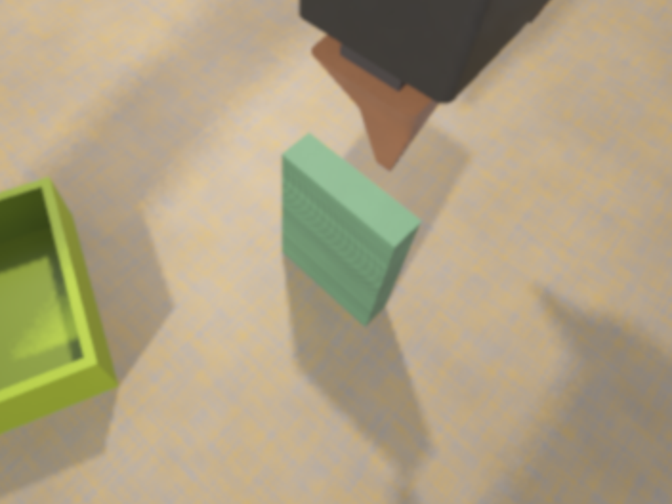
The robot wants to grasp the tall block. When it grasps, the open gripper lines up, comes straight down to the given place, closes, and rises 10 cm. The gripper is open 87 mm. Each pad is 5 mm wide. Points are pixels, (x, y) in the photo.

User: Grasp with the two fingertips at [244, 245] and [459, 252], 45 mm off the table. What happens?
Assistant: It's held firmly, and lifts cleanly.
